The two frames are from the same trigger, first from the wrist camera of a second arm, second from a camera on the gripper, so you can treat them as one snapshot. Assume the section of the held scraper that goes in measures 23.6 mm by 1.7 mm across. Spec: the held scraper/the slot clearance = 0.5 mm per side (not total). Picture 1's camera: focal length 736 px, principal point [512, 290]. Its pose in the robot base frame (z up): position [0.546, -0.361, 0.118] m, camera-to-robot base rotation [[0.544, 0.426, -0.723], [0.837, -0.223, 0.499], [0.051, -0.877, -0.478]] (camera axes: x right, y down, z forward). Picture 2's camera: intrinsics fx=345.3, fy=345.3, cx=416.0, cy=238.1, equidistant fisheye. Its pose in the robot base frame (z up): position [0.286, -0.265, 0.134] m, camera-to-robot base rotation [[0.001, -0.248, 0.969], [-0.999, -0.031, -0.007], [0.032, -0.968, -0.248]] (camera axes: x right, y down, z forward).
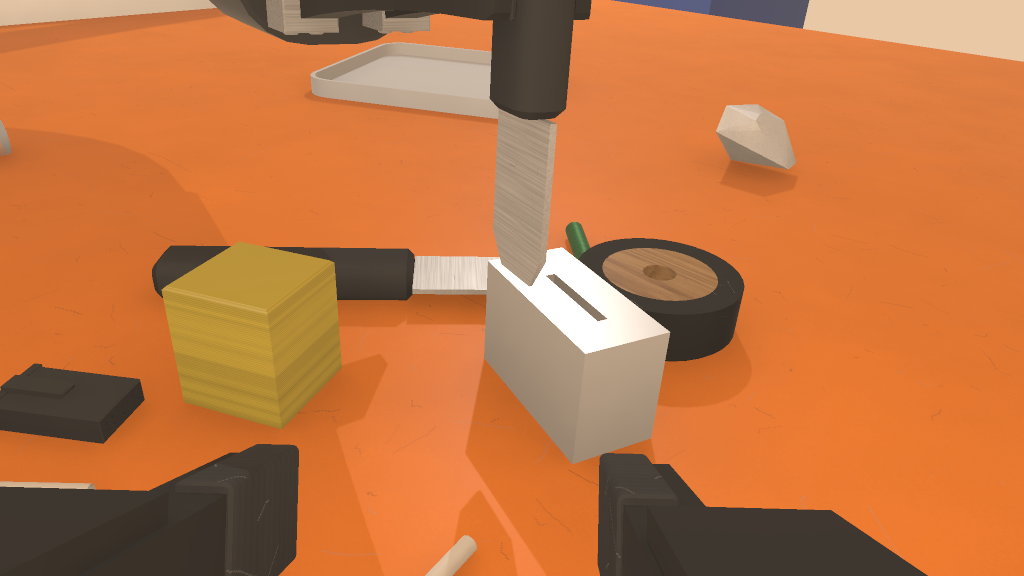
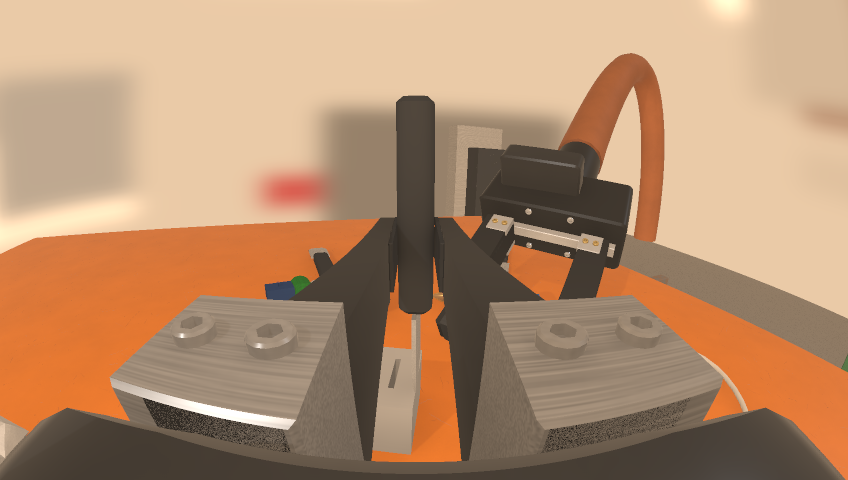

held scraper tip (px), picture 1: [516, 274]
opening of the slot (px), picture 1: [575, 296]
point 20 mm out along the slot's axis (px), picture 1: [582, 221]
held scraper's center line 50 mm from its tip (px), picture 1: [529, 66]
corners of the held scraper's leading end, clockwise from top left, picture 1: [501, 264], [504, 263], [532, 285], [528, 286]
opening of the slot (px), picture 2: [394, 372]
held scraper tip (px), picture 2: [416, 381]
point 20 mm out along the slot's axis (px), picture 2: [394, 338]
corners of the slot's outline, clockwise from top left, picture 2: [395, 358], [401, 359], [393, 388], [387, 387]
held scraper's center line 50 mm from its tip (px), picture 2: [416, 282]
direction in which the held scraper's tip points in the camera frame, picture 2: [0.00, 0.96, 0.29]
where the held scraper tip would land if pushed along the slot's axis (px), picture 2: [416, 387]
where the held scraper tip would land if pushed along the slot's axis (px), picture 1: [515, 286]
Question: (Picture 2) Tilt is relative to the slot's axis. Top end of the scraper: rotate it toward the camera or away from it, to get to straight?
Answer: Away
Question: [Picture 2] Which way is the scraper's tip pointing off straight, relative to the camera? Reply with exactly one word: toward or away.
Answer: away
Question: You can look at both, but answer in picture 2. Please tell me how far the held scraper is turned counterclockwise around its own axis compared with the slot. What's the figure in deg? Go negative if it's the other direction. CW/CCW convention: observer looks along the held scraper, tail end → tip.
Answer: 1
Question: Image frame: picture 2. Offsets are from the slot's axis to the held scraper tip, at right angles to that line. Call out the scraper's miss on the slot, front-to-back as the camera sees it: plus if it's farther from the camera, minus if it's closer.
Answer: -11.0 mm
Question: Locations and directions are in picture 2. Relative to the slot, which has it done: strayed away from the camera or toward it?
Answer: toward
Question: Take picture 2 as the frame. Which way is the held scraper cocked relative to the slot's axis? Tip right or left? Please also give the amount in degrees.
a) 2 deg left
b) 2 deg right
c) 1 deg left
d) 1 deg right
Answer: b
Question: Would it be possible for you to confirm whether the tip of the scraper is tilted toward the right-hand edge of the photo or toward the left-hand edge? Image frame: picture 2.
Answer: It is tilted toward the right-hand edge.
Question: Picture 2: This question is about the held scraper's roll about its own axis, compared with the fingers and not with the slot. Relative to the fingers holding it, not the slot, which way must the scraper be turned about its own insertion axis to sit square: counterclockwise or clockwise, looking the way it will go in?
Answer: Counterclockwise
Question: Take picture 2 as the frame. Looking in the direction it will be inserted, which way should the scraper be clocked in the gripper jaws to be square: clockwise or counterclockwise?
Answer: Counterclockwise
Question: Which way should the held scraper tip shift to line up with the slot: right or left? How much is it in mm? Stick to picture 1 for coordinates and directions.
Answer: right, 14.9 mm
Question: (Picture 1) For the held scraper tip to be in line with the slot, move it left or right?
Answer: right
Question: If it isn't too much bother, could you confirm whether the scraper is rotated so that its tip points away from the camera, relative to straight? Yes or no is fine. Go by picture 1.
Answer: No
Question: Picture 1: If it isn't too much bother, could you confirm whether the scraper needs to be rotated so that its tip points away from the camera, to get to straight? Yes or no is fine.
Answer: Yes
